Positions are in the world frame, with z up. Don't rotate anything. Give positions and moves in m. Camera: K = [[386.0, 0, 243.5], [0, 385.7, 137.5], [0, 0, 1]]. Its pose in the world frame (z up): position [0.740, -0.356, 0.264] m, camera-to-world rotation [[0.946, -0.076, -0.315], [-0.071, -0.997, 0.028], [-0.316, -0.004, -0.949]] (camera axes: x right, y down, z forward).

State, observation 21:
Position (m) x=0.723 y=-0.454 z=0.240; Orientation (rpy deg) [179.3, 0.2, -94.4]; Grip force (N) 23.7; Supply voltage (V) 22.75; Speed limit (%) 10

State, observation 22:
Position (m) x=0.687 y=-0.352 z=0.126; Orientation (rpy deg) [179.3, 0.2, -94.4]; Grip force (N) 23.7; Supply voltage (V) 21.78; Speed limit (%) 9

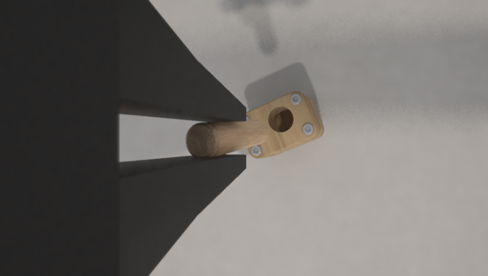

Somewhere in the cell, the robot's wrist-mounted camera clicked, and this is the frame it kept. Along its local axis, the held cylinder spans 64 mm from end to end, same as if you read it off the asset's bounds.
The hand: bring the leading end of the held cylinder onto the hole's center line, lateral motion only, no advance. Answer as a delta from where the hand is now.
x=0.000 y=0.009 z=0.000
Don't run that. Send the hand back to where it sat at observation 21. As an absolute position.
x=0.723 y=-0.454 z=0.240
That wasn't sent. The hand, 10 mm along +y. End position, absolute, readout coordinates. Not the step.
x=0.687 y=-0.342 z=0.126
